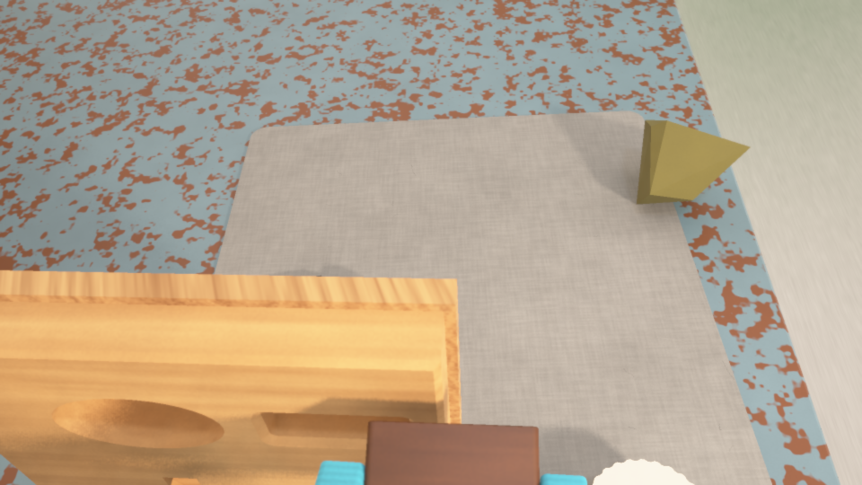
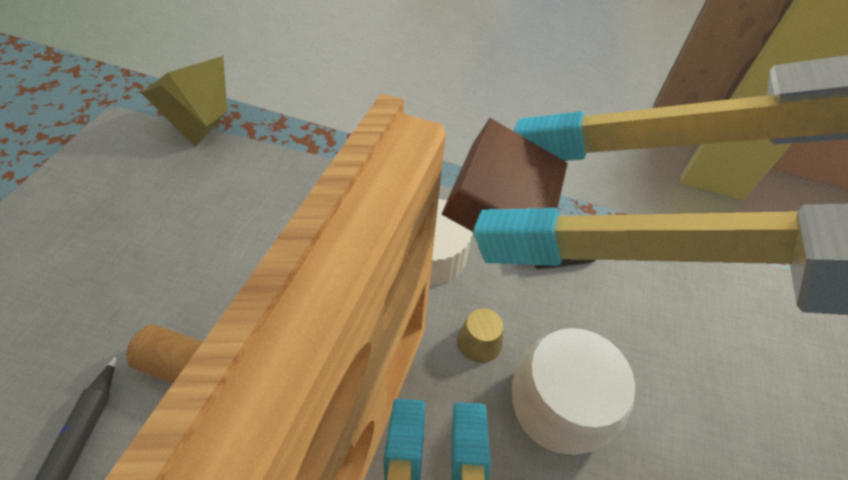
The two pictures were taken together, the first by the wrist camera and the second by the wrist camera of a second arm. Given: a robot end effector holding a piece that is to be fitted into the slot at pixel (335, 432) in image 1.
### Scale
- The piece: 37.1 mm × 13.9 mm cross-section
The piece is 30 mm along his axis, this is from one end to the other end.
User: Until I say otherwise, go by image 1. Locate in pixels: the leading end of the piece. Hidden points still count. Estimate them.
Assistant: (452, 427)
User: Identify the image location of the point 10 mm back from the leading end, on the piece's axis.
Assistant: (451, 474)
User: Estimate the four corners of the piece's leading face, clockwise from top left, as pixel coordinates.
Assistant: (367, 420), (539, 426), (532, 435), (373, 429)
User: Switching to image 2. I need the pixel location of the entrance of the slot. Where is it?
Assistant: (410, 263)
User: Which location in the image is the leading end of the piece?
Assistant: (466, 164)
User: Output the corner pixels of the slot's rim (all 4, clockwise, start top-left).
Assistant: (432, 204), (429, 233), (386, 326), (385, 300)
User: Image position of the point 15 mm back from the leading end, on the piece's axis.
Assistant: (507, 187)
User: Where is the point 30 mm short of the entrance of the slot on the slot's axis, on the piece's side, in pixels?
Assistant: (504, 294)
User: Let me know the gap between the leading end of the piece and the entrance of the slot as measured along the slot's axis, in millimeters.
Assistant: 7
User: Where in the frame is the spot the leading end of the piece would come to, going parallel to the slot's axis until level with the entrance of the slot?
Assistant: (446, 158)
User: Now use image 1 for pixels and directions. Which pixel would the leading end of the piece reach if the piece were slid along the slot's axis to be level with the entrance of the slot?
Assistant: (454, 401)
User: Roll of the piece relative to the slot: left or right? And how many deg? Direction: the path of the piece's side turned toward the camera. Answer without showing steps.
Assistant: 3° right
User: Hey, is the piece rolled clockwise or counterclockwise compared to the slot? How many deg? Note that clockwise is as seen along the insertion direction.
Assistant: 3° clockwise
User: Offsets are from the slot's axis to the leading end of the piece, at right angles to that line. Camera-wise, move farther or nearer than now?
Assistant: Farther
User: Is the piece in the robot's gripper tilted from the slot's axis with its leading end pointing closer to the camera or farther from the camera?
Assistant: closer
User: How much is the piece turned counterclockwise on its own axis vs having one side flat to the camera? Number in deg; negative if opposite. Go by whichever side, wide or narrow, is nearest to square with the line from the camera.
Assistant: 0
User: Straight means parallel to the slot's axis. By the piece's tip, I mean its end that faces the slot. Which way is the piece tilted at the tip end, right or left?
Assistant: Left
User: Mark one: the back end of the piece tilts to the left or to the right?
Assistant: right
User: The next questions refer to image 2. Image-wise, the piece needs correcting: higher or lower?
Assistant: Lower
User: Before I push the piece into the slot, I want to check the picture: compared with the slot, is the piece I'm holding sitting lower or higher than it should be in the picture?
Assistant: higher
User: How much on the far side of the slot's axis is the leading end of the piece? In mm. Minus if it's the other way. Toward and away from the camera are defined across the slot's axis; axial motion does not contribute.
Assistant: +6
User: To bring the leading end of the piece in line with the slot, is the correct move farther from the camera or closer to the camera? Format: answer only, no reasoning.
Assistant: closer
